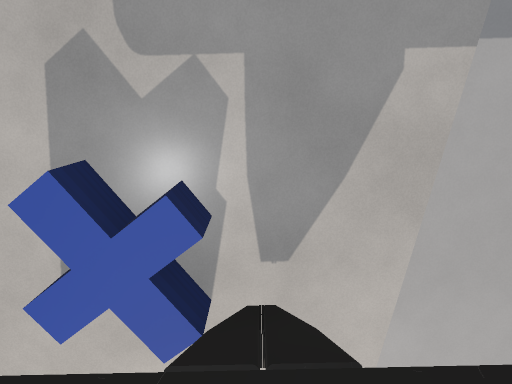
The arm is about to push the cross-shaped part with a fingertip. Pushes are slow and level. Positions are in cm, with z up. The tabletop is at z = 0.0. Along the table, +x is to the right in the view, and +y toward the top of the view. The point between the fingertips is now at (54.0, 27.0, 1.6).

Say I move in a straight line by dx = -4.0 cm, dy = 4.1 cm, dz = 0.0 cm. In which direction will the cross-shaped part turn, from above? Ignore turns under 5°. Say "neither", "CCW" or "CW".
CCW
